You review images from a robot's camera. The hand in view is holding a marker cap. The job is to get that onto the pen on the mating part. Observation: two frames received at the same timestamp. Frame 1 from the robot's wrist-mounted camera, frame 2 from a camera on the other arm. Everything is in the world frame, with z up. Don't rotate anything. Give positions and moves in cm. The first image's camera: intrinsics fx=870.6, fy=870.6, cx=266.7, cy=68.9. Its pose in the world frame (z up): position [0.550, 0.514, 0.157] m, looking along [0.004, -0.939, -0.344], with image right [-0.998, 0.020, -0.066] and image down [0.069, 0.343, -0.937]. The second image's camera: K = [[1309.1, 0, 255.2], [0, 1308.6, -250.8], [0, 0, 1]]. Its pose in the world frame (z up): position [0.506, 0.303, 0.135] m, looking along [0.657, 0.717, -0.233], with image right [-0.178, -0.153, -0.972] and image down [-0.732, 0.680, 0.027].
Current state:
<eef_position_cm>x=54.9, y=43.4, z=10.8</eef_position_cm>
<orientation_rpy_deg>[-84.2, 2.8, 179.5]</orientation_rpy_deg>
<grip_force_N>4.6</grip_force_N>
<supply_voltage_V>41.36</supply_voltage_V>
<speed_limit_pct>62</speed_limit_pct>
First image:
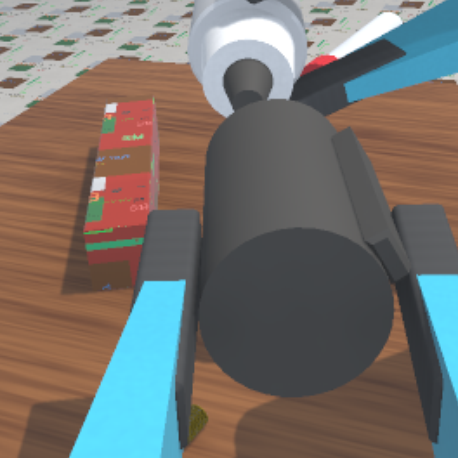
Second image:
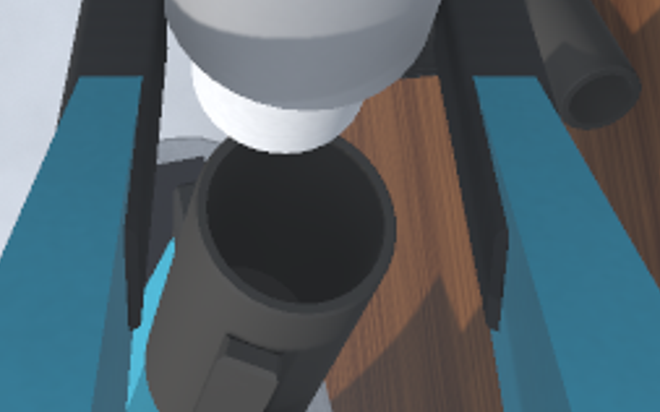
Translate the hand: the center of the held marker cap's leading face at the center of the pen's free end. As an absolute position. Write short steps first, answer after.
Now at x=54.9, y=43.4, z=10.8
Move by x=0.3, y=-1.2, z=0.4
x: 54.9 + 0.3 = 55.2
y: 43.4 - 1.2 = 42.2
z: 10.8 + 0.4 = 11.2
So: x=55.2, y=42.2, z=11.2
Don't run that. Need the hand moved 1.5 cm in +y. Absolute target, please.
x=54.9, y=44.9, z=10.8
